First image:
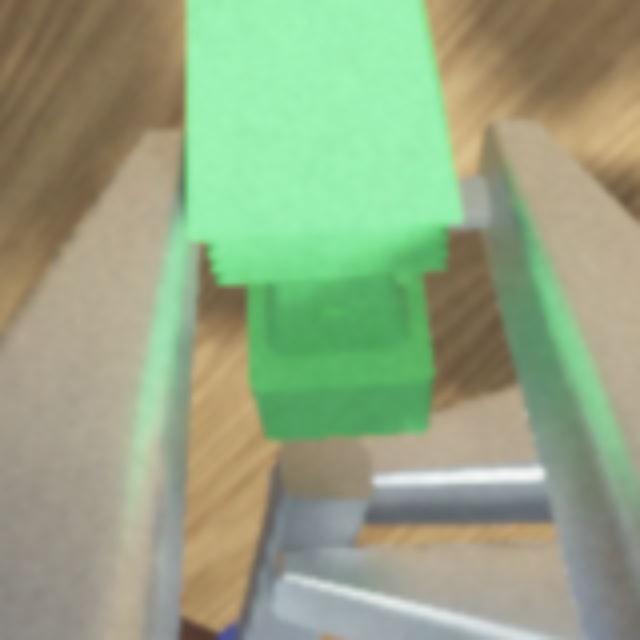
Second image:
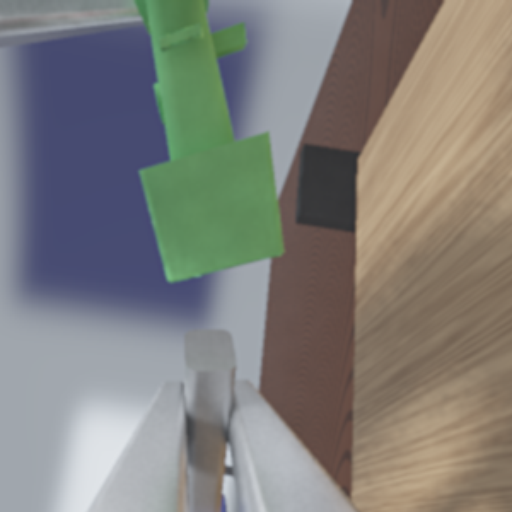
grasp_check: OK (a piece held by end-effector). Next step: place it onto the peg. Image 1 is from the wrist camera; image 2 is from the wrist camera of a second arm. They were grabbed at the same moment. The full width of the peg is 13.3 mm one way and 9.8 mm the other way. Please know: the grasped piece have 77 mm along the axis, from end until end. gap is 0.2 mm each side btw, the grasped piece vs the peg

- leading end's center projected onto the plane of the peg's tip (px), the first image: [318, 458]
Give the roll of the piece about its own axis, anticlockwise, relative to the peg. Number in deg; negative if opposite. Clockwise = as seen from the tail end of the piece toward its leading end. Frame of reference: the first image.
-2
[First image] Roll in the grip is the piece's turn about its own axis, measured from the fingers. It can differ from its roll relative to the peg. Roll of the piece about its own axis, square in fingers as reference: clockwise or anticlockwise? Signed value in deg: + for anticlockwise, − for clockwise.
-1
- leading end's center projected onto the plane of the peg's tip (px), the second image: [216, 345]
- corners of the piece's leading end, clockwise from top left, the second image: [175, 255], [266, 231], [285, 254], [167, 284]
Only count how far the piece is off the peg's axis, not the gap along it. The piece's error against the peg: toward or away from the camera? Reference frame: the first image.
Away
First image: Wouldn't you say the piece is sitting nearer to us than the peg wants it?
No
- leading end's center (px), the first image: [343, 374]
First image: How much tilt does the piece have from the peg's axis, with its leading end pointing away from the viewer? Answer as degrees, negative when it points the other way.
17
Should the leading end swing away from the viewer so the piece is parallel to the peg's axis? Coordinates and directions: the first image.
no
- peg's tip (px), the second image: [209, 348]
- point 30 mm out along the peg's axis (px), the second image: [217, 183]
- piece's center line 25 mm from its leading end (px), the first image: [332, 275]
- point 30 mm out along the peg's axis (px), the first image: [369, 325]
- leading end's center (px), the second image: [222, 255]
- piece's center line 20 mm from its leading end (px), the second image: [195, 113]
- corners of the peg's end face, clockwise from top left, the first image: [278, 437], [368, 440], [377, 500], [282, 497]
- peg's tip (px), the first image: [327, 468]
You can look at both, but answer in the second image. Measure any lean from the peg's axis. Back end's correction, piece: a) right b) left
a
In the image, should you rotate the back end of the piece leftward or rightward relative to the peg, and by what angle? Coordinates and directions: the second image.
Rightward, 15°
